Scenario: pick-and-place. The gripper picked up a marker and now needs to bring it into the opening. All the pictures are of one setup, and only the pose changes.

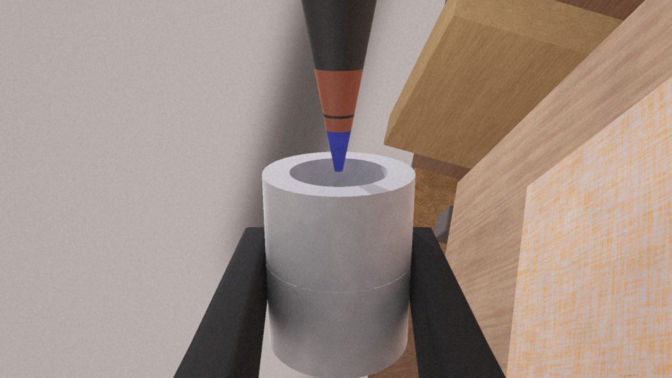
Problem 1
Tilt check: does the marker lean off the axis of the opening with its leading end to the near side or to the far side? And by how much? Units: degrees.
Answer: 0 degrees
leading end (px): (338, 170)
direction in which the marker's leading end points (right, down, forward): [0.00, 0.95, 0.32]
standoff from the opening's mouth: 0 mm

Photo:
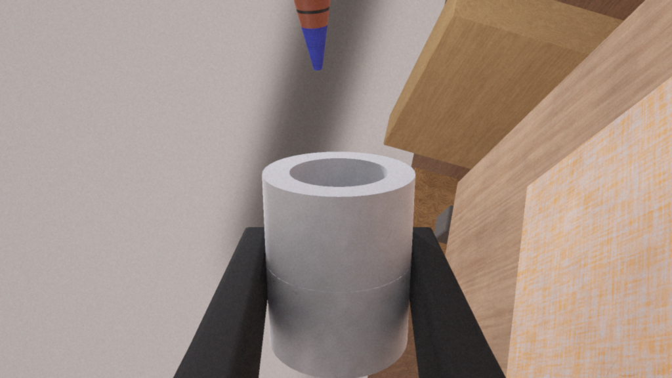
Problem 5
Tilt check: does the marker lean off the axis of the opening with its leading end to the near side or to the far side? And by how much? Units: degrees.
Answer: far side, 12 degrees
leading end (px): (317, 68)
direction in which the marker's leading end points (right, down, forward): [0.06, 0.85, 0.52]
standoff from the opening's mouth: 23 mm

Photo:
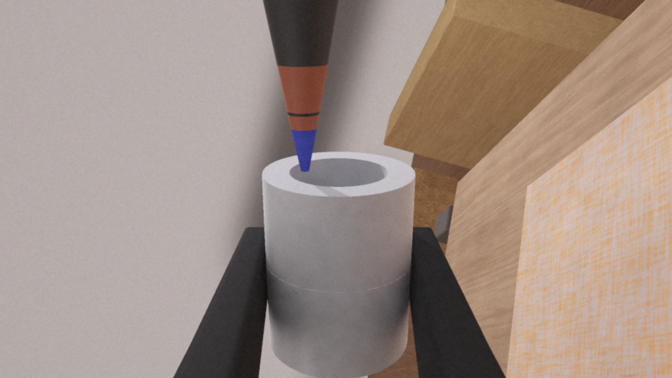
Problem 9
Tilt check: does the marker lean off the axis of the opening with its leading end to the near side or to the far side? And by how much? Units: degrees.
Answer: 0 degrees
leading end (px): (305, 170)
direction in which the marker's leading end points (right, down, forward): [0.01, 0.95, 0.31]
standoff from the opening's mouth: 1 mm

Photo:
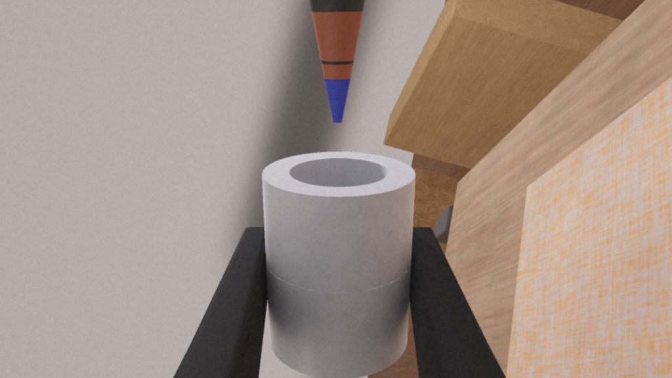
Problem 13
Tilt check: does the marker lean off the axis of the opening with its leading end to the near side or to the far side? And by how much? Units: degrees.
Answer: 0 degrees
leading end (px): (337, 122)
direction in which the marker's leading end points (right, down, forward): [0.01, 0.95, 0.32]
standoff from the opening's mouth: 12 mm

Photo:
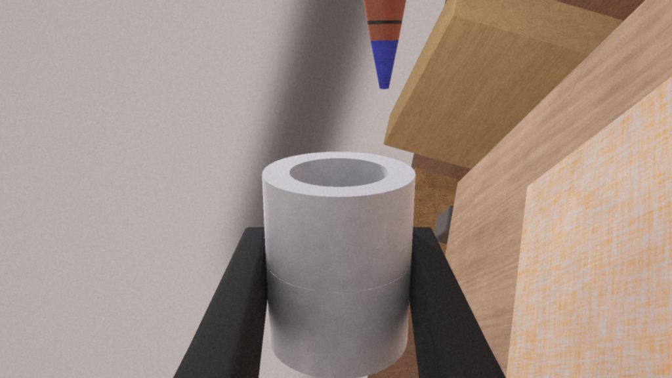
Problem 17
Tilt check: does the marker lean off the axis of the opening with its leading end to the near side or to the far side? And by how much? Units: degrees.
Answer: near side, 3 degrees
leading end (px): (384, 88)
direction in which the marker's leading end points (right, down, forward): [0.02, 0.96, 0.27]
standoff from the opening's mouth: 20 mm

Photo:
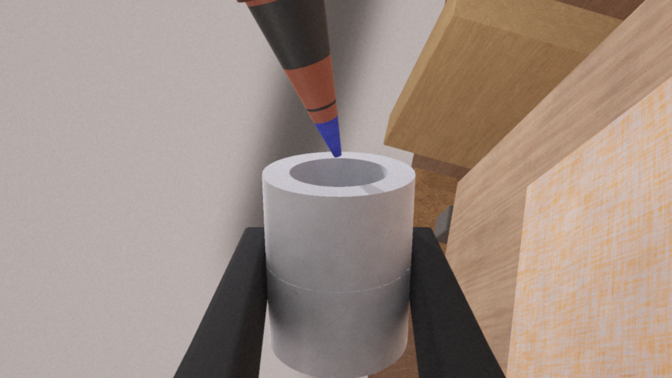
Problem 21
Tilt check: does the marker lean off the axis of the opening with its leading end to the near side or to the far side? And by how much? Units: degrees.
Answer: far side, 9 degrees
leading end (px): (337, 155)
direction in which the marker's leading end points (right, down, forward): [0.29, 0.85, 0.45]
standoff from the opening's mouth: 3 mm

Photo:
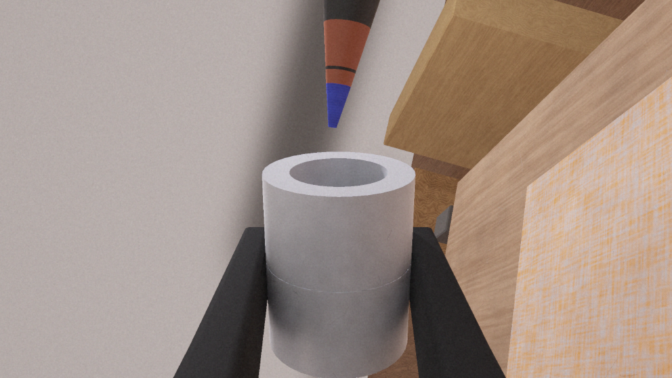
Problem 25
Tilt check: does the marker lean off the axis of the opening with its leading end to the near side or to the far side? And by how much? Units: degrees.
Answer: near side, 16 degrees
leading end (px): (332, 127)
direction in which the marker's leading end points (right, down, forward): [-0.14, 0.99, 0.05]
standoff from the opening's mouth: 10 mm

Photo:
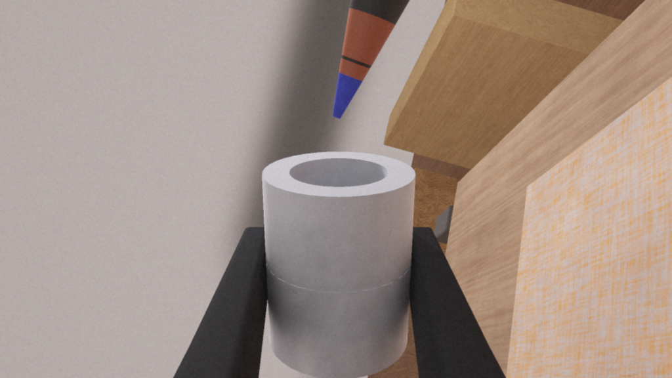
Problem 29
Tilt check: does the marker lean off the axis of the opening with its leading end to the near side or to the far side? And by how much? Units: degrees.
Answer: near side, 4 degrees
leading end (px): (336, 117)
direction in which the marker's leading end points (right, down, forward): [-0.34, 0.91, 0.24]
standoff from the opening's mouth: 12 mm
